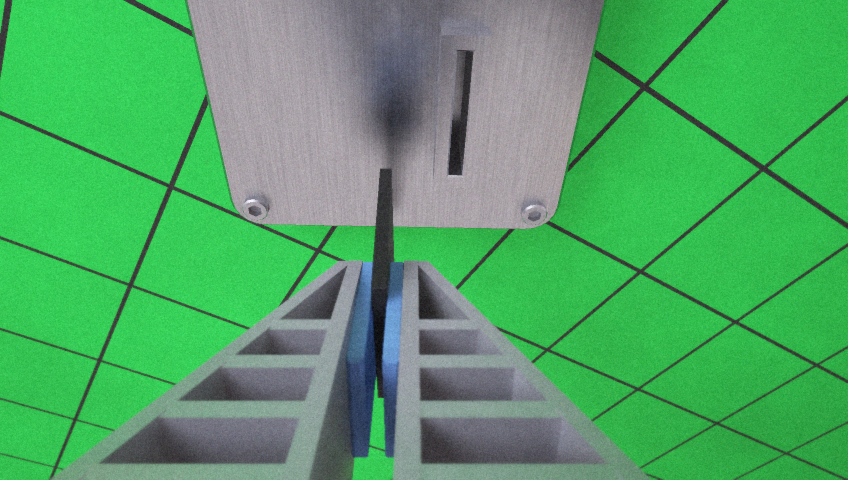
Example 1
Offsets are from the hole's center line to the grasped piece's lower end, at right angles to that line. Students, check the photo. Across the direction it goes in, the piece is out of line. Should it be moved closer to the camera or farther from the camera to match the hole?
Closer

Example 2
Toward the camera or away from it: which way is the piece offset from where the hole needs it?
Away

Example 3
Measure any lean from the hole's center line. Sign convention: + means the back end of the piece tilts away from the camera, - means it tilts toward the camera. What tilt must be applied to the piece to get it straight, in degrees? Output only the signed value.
+3

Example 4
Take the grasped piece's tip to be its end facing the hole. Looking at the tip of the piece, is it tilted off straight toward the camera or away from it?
Away

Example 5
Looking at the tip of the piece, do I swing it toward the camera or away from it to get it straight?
Toward

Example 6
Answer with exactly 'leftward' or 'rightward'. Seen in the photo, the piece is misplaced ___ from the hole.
leftward

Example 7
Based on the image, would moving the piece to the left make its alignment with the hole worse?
Yes
